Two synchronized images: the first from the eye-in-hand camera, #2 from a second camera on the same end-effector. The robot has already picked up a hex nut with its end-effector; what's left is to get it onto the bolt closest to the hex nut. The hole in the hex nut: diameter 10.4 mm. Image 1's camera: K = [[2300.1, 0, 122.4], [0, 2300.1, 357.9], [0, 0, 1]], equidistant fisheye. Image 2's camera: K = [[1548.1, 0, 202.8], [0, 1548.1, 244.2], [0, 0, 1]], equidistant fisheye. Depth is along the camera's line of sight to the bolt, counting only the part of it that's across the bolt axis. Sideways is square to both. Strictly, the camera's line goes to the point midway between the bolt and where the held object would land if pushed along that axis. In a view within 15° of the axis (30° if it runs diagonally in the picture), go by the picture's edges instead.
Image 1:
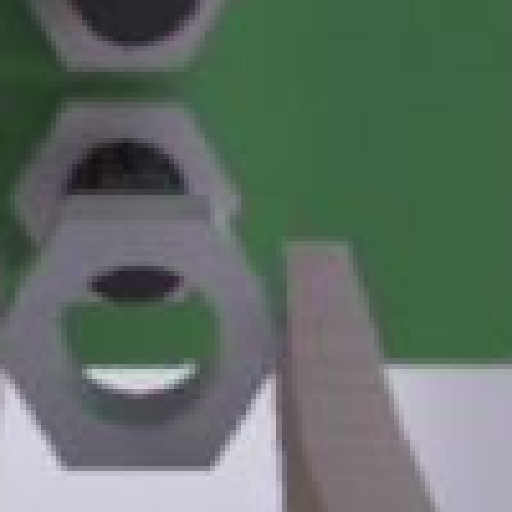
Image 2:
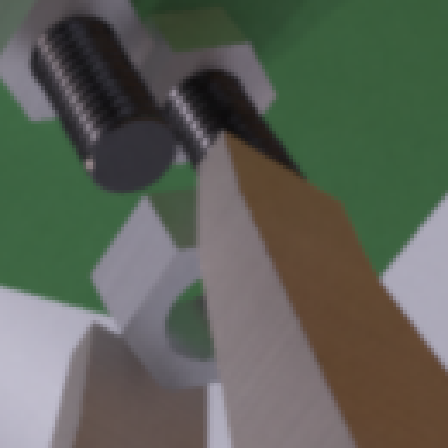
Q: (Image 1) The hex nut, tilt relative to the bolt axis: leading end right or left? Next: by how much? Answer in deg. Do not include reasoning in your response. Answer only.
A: 2° right

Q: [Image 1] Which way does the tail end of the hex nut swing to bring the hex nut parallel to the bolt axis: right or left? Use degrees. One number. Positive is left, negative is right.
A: -2

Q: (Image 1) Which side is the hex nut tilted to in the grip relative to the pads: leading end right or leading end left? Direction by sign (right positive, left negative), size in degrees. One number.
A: 0

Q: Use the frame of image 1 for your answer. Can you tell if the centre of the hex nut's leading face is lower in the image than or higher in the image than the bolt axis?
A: lower

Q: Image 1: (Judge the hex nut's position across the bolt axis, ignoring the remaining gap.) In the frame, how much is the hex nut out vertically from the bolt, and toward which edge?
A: 2.0 mm, toward the bottom edge
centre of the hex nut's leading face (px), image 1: (138, 314)
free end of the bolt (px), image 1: (136, 240)
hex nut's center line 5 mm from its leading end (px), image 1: (138, 333)
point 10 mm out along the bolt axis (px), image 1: (143, 264)
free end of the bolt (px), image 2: (134, 157)
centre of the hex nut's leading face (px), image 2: (186, 257)
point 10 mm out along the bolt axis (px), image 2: (170, 218)
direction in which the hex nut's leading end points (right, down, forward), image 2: [-0.36, -0.58, 0.73]
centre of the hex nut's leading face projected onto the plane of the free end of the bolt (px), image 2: (122, 146)
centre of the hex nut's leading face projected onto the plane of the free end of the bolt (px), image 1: (126, 268)
